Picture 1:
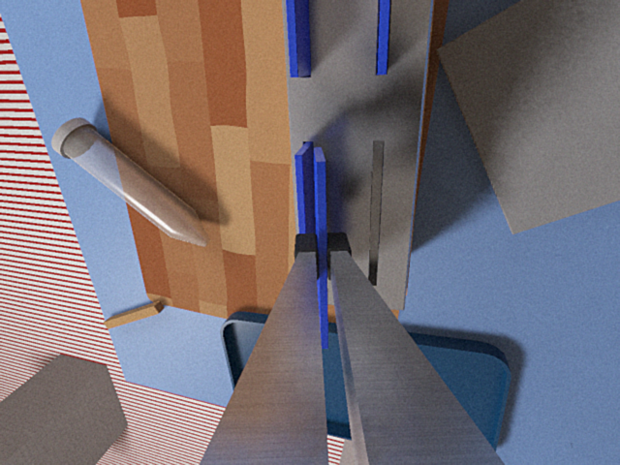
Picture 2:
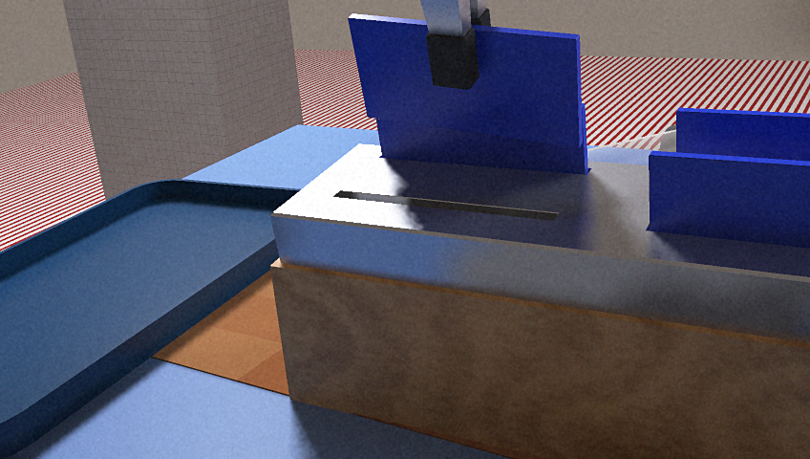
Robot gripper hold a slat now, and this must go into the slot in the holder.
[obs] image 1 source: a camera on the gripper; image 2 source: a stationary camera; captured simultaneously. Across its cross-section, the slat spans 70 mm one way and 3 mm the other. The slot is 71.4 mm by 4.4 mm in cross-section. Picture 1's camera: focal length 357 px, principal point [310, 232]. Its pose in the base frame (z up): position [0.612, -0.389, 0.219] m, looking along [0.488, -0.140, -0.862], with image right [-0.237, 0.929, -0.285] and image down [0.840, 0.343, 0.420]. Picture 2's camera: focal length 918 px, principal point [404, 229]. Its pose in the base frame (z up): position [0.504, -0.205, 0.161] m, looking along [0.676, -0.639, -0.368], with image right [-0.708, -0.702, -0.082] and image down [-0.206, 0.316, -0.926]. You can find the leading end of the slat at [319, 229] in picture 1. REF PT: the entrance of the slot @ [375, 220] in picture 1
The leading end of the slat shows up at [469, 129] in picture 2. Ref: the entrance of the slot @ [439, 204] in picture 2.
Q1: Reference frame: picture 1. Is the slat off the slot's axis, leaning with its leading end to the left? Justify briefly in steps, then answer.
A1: Leading end at [319, 229]
30 mm back along its center line: [322, 258]
If it were straight, that would be at [306, 264]
The difference has a component of 14.3 px to the right
At about 2.79 px/mm, that's 14.3 / 2.79 = 5.1 mm
Its back end leans asin(5.1 / 30) = 10° that way, so its leading end points to the left
Final answer: yes
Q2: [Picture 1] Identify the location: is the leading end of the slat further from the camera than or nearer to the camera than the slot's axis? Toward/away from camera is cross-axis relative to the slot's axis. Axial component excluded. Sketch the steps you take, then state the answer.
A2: Picture 1: leading end at [319, 229], slot at [375, 220]
Picture 2: leading end at [469, 129], slot at [439, 204]
Let g be the gap along the axis, d the offset away from picture 1's camera, and s the offset to the right in picture 1
s ≈ -23.6 mm
In picture 1 it looks 4.5 mm out along the axis: 0.4 g + 0.9 d + 0.16 s = 4.5
In picture 2 it looks 21.4 mm out along the axis: 0.9 g + 0.27 d - 0.34 s = 21.4
Solving: g = 14.0 mm, d = 3.0 mm
Final answer: further
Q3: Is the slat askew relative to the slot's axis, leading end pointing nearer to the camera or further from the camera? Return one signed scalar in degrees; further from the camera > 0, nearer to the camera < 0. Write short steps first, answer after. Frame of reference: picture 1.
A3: If it were straight, the slat would be seen about 26° from end-on
It's seen about 20° from end-on
Its back end leans 26 - 20 = 6° nearer to the camera, so its leading end points further from the camera
Final answer: 6
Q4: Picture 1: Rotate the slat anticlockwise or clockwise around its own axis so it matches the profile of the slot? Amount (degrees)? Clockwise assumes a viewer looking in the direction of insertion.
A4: 0°
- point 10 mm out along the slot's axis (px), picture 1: [375, 229]
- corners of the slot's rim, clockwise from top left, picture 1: [373, 141], [384, 141], [376, 286], [367, 285]
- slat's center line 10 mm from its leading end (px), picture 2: [466, 101]
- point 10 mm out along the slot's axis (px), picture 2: [435, 173]
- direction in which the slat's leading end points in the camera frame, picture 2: [0.14, 0.76, 0.63]
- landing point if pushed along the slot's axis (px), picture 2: [474, 170]
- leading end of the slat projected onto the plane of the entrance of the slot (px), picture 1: [323, 217]
